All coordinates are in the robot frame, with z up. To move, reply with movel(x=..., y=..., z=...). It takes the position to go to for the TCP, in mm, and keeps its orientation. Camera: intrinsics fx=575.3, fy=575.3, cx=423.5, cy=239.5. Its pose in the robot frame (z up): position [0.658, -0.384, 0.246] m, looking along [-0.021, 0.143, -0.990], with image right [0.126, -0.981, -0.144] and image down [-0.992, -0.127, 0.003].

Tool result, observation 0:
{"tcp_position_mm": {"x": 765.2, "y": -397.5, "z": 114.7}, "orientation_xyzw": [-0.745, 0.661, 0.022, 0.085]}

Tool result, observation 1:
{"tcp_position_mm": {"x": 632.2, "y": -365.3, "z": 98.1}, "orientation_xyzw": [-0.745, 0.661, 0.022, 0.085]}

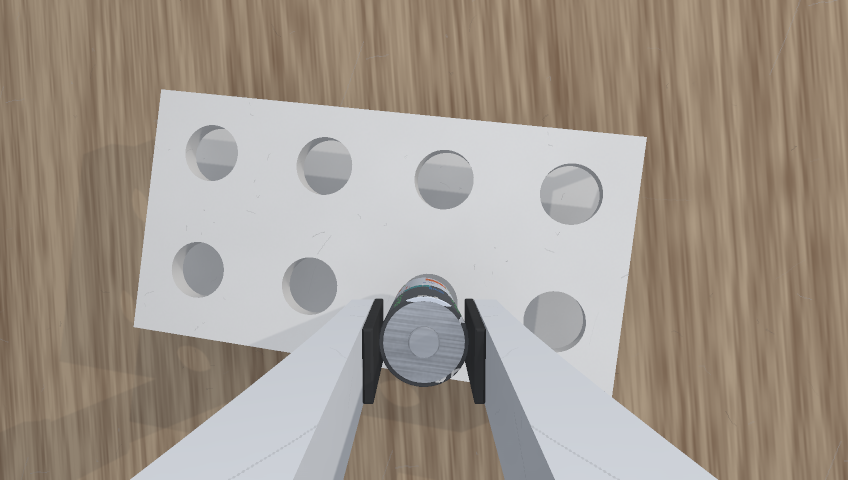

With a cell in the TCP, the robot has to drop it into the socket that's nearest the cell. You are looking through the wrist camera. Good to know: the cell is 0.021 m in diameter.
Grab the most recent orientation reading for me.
[-0.745, 0.661, 0.022, 0.085]
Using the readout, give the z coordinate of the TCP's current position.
98.1
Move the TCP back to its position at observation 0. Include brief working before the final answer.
Now at {"x": 632.2, "y": -365.3, "z": 98.1}
Move by {"x": 133.0, "y": -32.2, "z": 16.6}
x: 632.2 + 133.0 = 765.2
y: -365.3 - 32.2 = -397.5
z: 98.1 + 16.6 = 114.7
=> movel(x=765.2, y=-397.5, z=114.7)
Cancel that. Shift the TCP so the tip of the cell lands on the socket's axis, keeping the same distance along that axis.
movel(x=632.4, y=-365.3, z=98.1)
